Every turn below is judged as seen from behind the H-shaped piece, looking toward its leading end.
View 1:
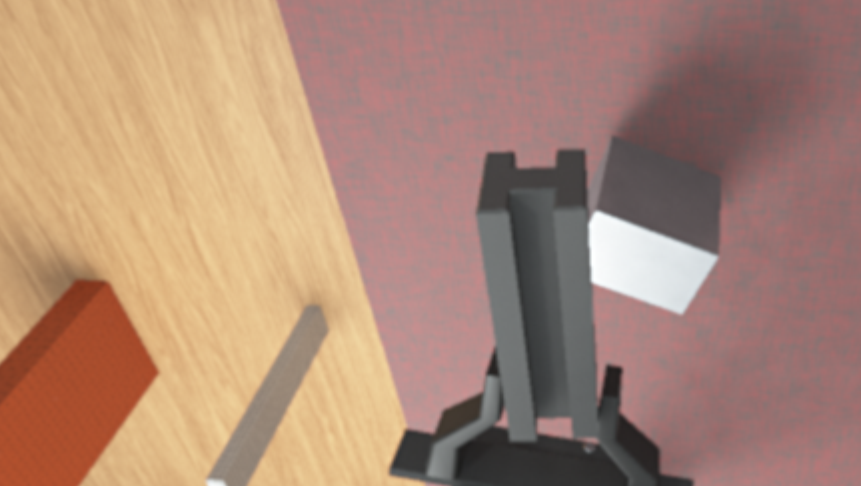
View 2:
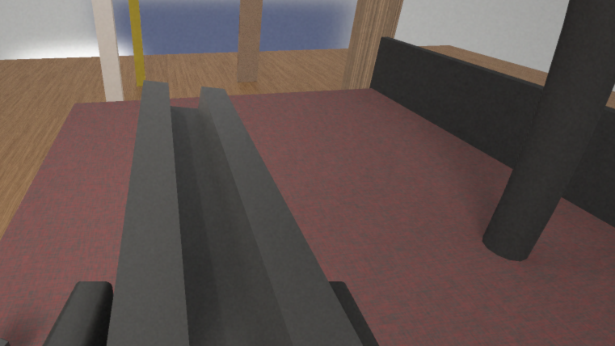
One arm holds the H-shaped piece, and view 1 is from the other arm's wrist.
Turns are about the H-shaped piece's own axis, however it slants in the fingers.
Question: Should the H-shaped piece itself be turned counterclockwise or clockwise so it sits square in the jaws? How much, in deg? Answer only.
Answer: 9° counterclockwise
